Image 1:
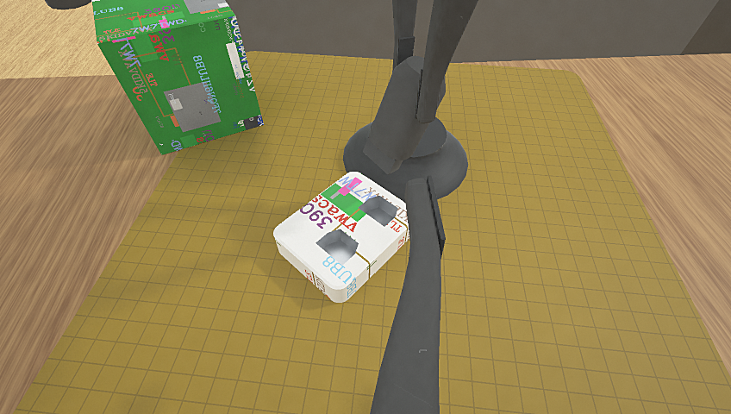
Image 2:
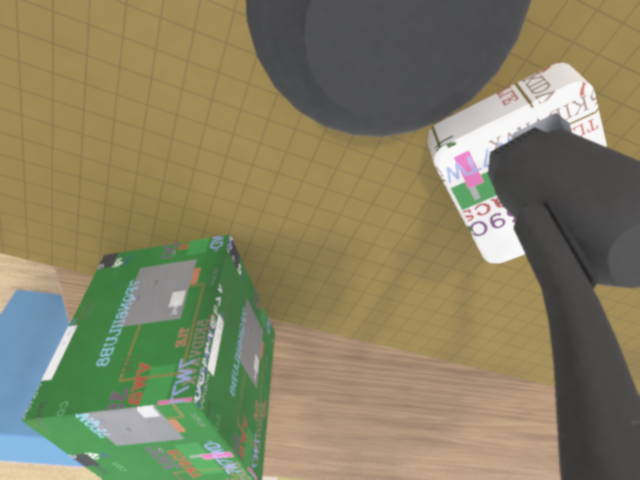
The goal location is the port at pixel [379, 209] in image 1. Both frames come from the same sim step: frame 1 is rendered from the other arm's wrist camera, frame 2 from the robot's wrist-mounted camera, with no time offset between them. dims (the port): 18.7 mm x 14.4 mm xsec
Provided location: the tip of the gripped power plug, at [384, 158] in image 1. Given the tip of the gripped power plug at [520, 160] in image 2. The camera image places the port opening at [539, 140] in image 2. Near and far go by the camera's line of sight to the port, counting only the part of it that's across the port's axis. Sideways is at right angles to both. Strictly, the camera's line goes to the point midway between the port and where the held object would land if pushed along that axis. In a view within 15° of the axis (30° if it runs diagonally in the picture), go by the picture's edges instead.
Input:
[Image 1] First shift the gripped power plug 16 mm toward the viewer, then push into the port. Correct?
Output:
Not yet. Swing the gripped power plug's tail end 16° to the left, pivoting on its tip. Then make that move, and slide it straight in.
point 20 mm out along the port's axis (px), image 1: [381, 183]
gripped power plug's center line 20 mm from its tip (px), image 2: [558, 185]
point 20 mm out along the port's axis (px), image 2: [564, 176]
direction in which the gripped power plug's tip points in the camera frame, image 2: [-0.07, -0.45, 0.89]
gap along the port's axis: 21 mm
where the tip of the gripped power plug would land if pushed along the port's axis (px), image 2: [497, 123]
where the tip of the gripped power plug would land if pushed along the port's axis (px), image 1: [382, 186]
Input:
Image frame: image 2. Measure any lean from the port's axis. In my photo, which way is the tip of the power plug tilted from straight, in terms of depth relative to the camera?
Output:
Away from the camera
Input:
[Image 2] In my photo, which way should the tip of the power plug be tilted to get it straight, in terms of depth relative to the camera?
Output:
Toward the camera
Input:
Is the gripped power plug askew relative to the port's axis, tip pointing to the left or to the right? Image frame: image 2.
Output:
left
